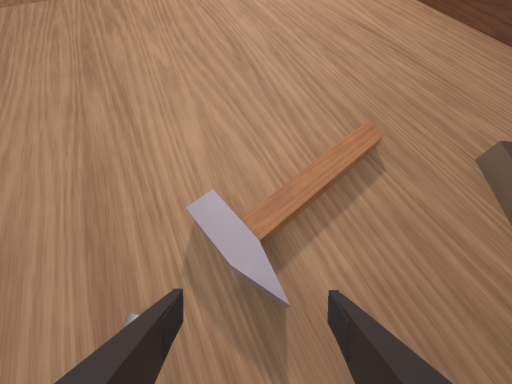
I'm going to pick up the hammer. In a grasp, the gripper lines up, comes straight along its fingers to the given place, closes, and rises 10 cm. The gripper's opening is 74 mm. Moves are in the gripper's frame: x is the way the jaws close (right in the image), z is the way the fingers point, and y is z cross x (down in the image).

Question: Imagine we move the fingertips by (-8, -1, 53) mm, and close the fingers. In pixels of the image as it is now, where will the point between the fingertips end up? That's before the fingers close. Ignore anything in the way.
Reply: (245, 263)

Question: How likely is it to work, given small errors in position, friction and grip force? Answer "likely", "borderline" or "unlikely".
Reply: borderline
